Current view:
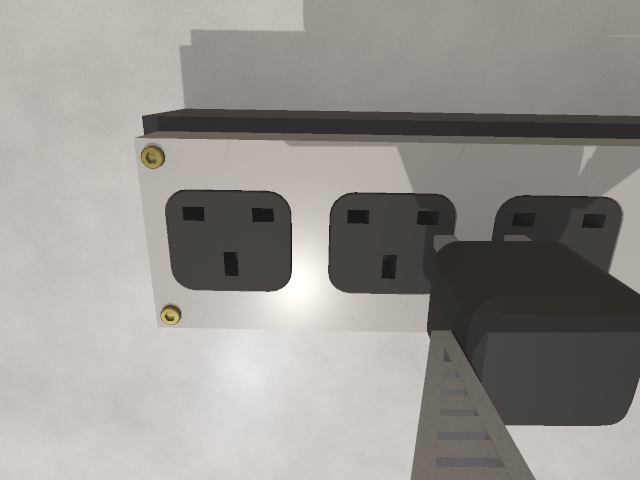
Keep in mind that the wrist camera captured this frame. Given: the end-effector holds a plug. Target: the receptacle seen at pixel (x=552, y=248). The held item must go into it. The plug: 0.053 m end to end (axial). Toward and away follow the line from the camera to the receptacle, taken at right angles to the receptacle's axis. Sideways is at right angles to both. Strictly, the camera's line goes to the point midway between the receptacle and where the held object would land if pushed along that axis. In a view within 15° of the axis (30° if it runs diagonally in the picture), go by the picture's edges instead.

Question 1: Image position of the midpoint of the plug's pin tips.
(474, 268)

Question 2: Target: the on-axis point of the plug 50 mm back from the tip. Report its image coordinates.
(552, 363)

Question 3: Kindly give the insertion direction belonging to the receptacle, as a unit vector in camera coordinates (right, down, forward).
[0.01, -0.34, 0.94]

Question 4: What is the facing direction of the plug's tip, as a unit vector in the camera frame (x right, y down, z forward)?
[0.01, -0.34, 0.94]

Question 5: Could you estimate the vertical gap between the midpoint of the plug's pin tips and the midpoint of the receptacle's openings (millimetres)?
2 mm

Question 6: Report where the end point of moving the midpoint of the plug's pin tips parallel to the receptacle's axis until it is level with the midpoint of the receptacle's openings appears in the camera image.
(473, 266)

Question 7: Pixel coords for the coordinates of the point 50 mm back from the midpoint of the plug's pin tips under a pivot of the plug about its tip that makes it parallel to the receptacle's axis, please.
(552, 361)

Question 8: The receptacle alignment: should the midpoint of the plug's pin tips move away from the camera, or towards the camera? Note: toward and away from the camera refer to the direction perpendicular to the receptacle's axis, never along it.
Away

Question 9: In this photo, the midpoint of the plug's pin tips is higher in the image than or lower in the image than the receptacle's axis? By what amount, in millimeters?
Lower, 21 mm

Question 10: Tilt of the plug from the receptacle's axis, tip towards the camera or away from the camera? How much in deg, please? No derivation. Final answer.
0°
